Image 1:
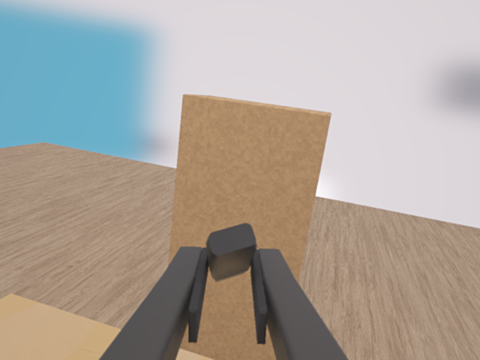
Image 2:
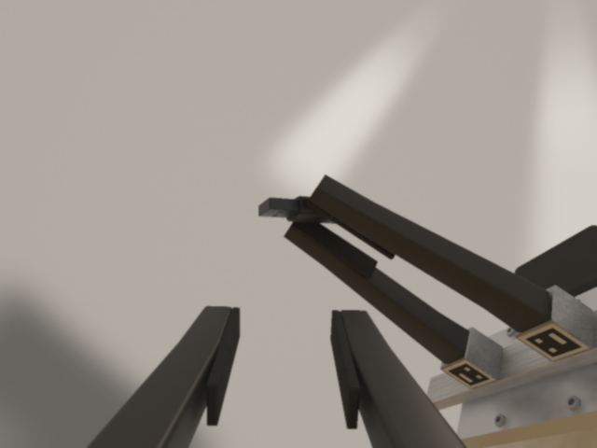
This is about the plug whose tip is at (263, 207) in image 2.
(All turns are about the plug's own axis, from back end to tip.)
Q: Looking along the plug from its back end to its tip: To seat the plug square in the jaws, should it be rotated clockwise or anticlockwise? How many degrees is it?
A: clockwise, 19°

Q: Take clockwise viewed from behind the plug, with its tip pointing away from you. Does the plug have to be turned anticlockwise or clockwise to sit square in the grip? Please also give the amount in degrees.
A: clockwise, 19°

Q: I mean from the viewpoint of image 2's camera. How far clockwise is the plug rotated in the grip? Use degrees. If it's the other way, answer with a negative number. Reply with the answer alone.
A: 19

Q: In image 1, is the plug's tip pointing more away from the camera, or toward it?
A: away

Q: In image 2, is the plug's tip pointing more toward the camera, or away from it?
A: toward
